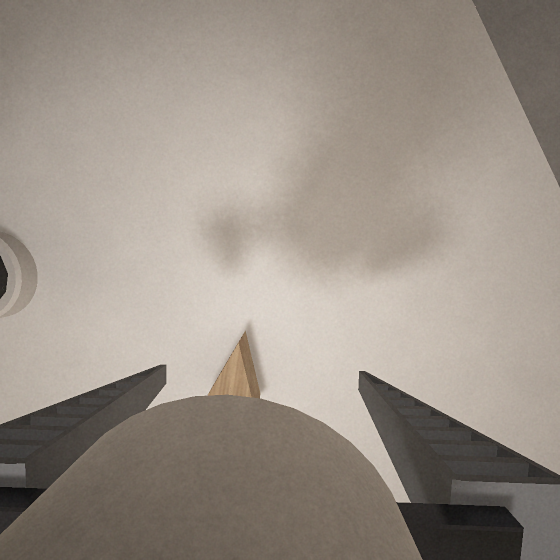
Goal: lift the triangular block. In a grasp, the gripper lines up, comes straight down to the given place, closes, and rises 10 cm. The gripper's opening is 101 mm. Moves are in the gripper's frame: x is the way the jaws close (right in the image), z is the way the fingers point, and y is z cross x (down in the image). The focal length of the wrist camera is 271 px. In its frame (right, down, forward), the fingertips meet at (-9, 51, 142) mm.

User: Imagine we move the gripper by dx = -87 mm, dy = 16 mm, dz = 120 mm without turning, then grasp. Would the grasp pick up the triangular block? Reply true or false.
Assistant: false

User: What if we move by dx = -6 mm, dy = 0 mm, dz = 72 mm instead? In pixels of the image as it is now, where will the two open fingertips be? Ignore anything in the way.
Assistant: (198, 334) and (326, 338)

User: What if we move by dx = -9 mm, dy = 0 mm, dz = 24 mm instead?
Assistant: (169, 356) and (333, 361)

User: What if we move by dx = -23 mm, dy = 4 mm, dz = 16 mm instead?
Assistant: (139, 368) and (312, 374)

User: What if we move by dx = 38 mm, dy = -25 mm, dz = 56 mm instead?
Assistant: (252, 309) and (393, 313)

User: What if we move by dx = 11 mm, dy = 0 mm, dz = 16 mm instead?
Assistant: (197, 362) and (370, 368)

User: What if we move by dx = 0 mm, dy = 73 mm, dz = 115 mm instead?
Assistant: (218, 395) and (322, 399)

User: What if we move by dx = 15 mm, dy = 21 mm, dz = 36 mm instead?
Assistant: (212, 381) and (364, 386)

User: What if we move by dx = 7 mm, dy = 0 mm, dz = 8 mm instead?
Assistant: (186, 368) and (368, 374)
